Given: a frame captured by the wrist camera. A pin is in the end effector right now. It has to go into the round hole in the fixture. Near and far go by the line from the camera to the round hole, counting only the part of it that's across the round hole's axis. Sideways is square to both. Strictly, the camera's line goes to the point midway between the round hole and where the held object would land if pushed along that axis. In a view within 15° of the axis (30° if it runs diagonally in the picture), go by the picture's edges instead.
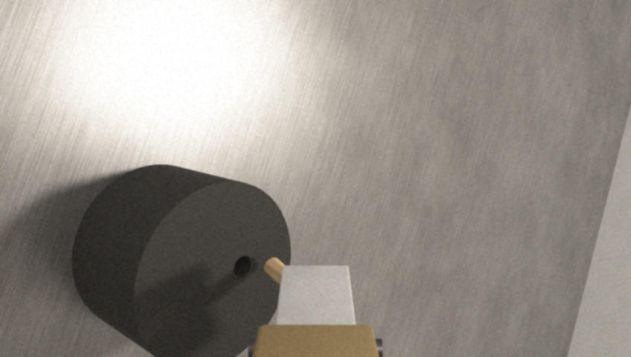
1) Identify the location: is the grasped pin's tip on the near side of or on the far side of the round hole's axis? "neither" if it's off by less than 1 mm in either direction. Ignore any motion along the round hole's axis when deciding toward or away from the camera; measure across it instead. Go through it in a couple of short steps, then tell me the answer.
Tip at (271, 265), round hole at (243, 267)
Gap along the axis ≈ 6.2 mm
Pushed straight in, it lands at (259, 261)
Its miss has a component of 13.0 px to the far side
Scale that way ≈ 2.06 px/mm
Offset = 13.0 / 2.06 = 6.3 mm
Answer: far side
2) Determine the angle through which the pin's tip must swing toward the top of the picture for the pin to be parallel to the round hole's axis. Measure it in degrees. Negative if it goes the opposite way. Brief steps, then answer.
Tip at (271, 265)
10 mm back along its center line: (287, 279)
If it were straight, that would be at (292, 273)
The difference has a component of 7.6 px toward the bottom of the picture
At about 3.07 px/mm, that's 7.6 / 3.07 = 2.5 mm
Its rear end leans asin(2.5 / 10) = 14° that way, so its tip points toward the top of the picture
Answer: -14
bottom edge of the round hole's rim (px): (239, 277)
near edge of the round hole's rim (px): (235, 264)
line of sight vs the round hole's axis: 44°
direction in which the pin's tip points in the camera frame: [-0.58, -0.35, 0.74]
